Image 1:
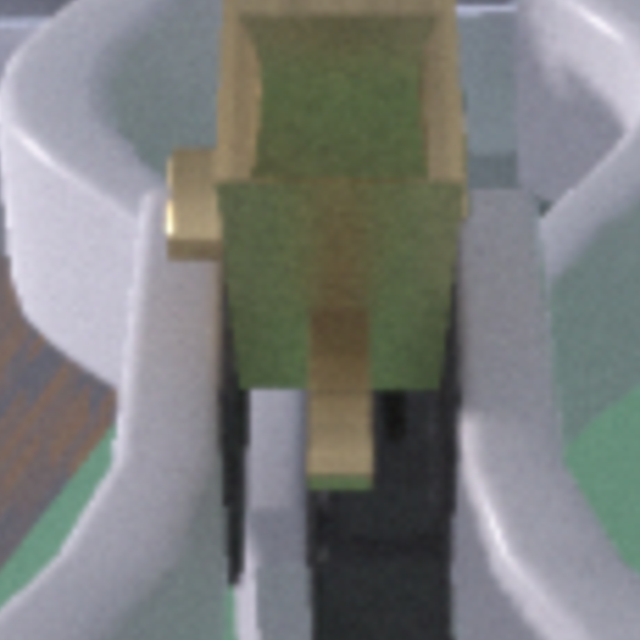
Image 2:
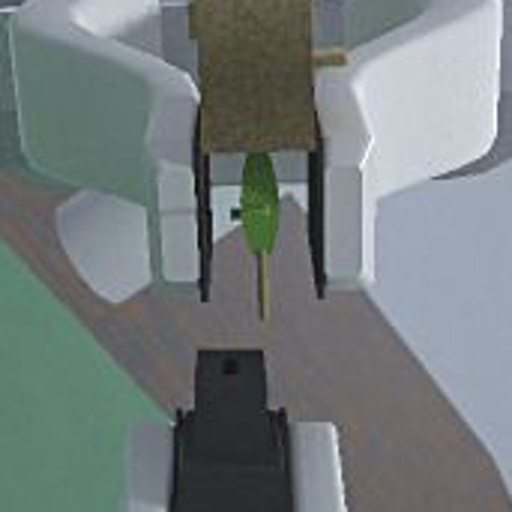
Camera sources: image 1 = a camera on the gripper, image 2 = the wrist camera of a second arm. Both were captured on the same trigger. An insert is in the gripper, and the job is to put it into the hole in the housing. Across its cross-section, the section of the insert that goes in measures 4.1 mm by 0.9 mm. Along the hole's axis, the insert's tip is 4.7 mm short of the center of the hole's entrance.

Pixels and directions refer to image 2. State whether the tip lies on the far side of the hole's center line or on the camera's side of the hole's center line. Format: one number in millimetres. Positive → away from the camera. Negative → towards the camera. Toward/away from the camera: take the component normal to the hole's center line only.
0.9

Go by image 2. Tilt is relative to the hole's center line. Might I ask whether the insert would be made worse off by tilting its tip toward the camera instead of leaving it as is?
Yes

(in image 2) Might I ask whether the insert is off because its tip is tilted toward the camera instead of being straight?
Yes

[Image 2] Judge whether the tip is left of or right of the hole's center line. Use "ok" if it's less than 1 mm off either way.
Right

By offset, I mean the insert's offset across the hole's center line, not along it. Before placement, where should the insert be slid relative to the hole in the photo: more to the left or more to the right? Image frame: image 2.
It should be slid more to the left.

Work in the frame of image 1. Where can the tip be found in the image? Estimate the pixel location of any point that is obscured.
(339, 384)

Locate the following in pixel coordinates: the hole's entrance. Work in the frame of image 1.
(393, 405)

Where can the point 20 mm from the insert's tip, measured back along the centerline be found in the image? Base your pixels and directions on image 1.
(339, 241)

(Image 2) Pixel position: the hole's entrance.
(230, 366)

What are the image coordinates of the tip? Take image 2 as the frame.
(263, 316)

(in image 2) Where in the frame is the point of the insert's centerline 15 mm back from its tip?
(258, 159)

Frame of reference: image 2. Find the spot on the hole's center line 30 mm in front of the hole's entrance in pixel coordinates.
(226, 52)

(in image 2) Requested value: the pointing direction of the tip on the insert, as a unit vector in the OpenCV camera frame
[0.04, 1.00, 0.04]

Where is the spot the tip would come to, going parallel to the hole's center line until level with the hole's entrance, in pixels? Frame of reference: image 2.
(263, 363)

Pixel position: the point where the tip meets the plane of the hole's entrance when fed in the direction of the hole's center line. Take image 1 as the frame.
(341, 420)

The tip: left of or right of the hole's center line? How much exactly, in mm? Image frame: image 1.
3.2 mm left

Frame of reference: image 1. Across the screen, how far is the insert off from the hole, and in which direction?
3.2 mm to the left
